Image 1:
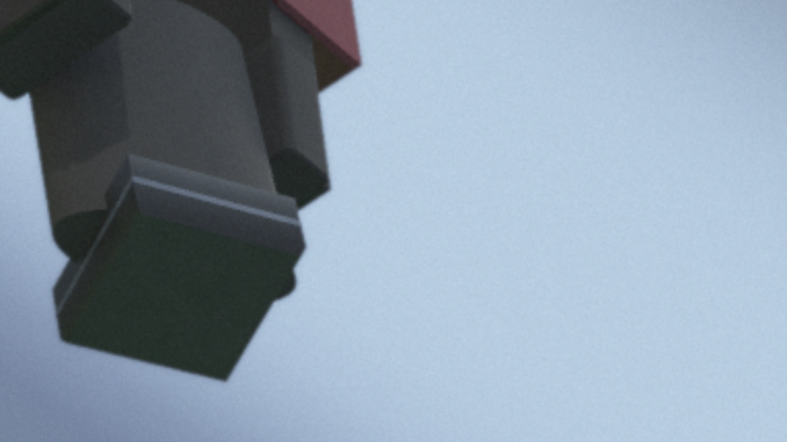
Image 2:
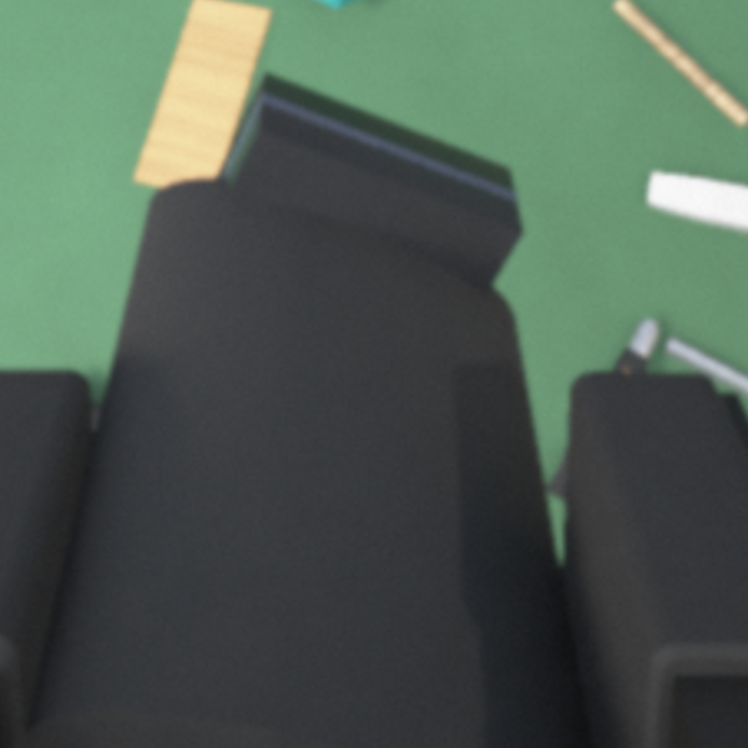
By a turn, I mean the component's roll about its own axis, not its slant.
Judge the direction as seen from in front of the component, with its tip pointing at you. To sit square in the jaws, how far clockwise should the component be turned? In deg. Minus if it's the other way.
24
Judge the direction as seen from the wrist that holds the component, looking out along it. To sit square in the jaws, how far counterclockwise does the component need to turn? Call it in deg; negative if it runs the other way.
24
